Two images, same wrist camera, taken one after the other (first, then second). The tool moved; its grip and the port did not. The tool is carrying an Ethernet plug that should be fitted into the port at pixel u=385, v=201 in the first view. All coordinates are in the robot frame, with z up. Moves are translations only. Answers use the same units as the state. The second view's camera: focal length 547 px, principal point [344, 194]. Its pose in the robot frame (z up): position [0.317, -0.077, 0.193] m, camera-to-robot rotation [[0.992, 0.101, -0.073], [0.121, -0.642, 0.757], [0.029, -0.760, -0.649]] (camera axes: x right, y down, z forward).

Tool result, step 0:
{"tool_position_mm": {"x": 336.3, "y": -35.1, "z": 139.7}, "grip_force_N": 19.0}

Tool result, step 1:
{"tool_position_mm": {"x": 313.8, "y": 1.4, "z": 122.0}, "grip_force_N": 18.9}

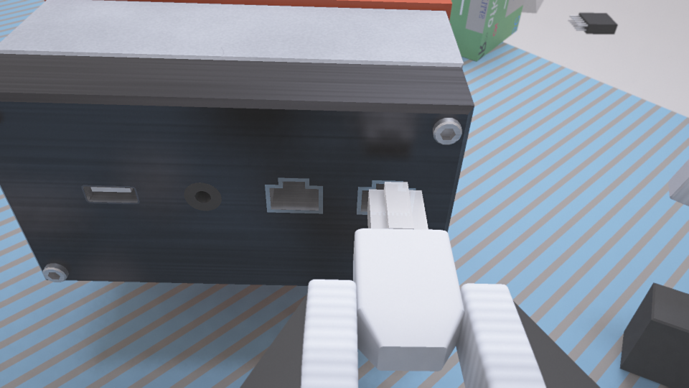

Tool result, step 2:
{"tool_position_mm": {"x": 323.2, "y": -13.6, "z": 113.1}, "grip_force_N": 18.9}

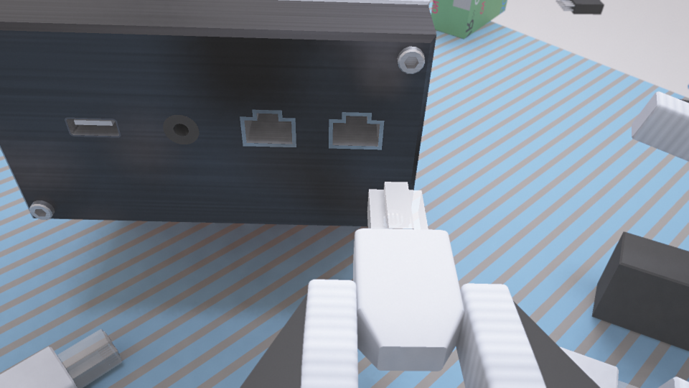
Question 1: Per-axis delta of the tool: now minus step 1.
{"x": 9.4, "y": -15.0, "z": -8.9}

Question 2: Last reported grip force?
18.9 N
